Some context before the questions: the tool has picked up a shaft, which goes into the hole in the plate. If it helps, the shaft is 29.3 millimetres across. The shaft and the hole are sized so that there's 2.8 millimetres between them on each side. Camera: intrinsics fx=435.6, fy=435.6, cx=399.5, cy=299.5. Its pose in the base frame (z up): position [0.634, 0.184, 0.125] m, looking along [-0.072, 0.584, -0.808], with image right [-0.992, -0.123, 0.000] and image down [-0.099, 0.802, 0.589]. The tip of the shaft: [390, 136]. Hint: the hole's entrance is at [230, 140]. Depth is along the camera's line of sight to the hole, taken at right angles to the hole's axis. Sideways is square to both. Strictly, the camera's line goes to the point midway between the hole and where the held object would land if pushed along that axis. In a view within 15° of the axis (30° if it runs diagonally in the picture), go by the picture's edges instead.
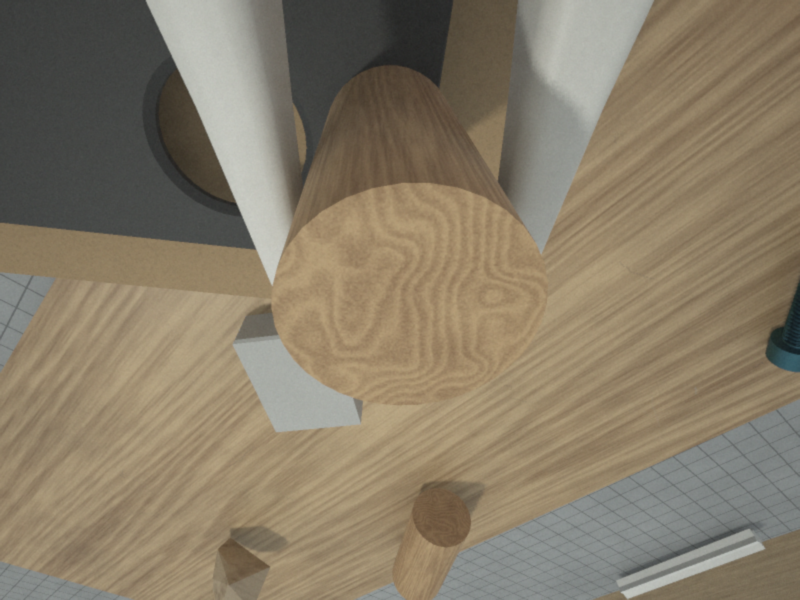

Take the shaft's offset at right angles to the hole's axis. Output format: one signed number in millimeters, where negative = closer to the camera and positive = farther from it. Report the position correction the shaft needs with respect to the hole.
22.8
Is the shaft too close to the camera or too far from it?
Too close
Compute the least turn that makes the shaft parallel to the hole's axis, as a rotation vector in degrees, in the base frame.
[0, 3, 0]
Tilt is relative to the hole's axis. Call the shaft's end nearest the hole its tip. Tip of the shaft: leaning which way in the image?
Left
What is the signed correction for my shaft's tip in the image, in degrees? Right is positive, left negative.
2°
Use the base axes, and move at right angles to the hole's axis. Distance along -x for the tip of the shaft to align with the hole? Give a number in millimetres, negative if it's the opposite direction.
-37.2
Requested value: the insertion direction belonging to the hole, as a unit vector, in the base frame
[0.00, 0.00, -1.00]
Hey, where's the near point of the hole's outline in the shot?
[261, 73]
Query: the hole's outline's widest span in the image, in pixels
169 px
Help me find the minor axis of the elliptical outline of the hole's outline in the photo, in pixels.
134 px
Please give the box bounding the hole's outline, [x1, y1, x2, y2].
[151, 56, 304, 209]
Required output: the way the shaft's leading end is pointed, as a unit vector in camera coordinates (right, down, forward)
[-0.05, -0.59, 0.81]
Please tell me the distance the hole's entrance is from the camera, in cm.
11.6 cm
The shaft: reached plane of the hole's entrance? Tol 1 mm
yes
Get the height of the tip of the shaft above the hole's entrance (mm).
0.9 mm
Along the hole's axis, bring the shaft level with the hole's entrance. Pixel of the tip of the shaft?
[390, 135]
